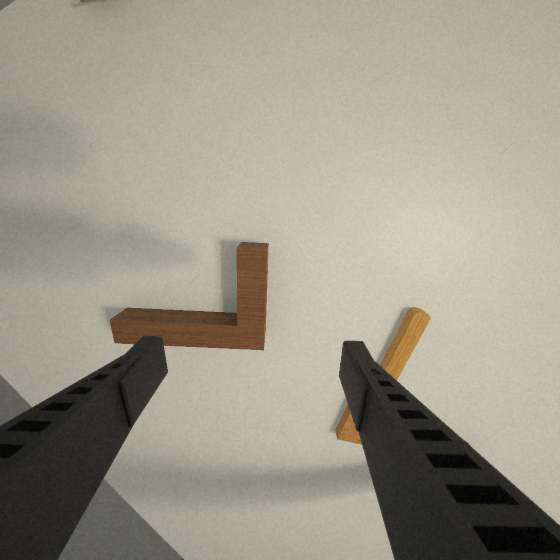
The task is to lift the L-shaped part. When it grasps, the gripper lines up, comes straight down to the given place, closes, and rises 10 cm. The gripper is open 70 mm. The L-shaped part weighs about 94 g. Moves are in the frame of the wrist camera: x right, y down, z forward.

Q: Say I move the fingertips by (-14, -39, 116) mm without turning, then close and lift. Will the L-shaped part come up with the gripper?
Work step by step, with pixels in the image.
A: Open fingertips: (212, 269) and (291, 271)
Their height above the table: 24 mm
Way in: clear.
The fingers overlap it by 3 mm from their tips.
Width at the pads: 26 mm
Once gripped, the pads press on it head-on.
Weight: about 94 g
Center of mass: (212, 314), 65 mm horizontally from the middle of where it's gripped
The pads can hold that.
Answer: Yes.
